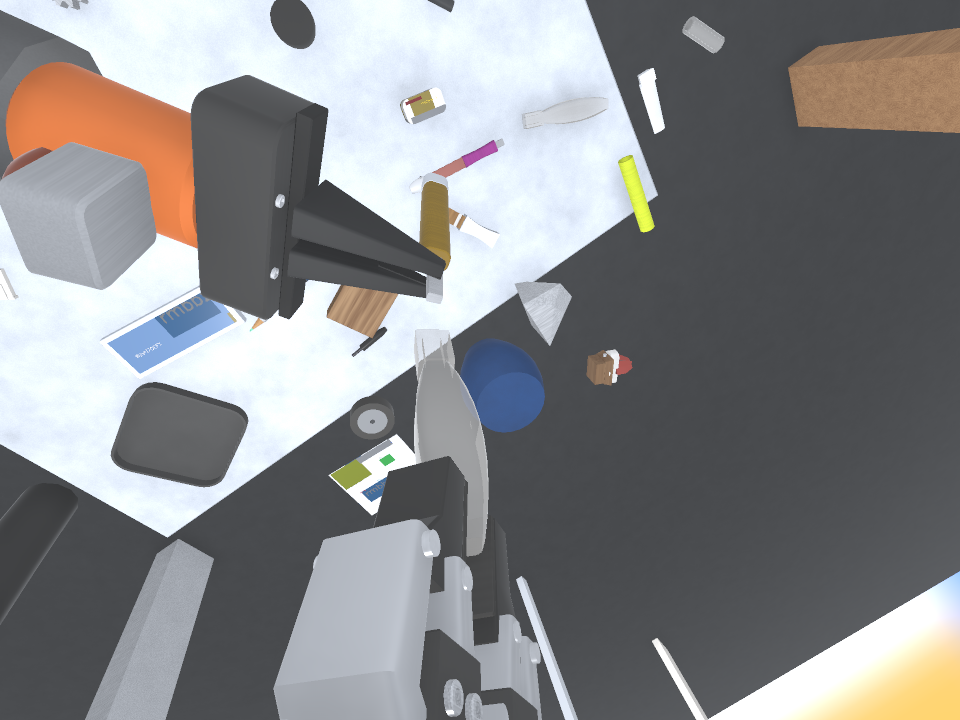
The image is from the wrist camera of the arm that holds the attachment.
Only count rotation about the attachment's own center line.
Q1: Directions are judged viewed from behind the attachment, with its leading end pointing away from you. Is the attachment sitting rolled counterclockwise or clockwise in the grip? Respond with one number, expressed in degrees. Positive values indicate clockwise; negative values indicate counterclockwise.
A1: +30
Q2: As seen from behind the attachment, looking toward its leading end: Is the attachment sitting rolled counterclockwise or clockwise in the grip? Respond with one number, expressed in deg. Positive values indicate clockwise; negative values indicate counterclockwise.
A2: +30
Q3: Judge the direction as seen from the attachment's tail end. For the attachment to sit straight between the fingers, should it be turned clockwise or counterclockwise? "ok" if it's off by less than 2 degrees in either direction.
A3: counterclockwise
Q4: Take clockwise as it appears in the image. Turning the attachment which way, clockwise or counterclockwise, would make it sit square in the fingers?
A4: counterclockwise
